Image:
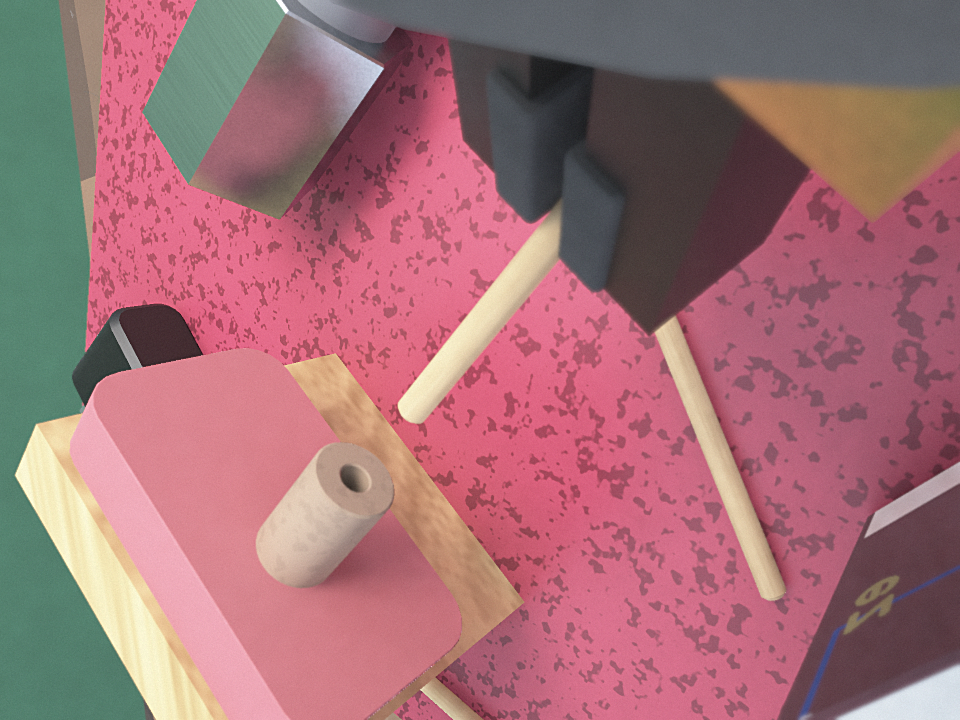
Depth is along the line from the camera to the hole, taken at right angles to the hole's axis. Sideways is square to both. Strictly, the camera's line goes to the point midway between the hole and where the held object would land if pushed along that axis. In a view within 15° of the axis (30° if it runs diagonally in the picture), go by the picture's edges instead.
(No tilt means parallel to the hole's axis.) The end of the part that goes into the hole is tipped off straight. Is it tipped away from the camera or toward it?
toward
